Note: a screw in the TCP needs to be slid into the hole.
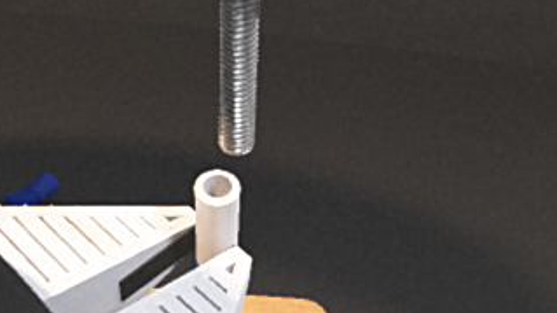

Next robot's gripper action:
Tilt the screw's tail end 5° nearer to the camera, pivoting on its tip. Move the screw 3.4 mm to the left and 10.4 mm further from the camera. Then guide it straight in.
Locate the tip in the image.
[236, 144]
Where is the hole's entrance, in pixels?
[217, 186]
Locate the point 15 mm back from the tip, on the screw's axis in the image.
[238, 75]
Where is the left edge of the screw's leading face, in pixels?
[219, 144]
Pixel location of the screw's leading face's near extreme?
[236, 156]
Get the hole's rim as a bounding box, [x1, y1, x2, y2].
[202, 174, 232, 198]
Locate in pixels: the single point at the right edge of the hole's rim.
[232, 186]
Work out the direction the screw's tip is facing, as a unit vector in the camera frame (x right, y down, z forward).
[0.05, 0.72, 0.69]
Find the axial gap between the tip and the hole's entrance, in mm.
24.1
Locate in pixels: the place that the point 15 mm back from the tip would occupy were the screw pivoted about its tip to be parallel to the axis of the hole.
[238, 80]
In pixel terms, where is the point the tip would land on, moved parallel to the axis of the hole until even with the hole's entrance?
[233, 228]
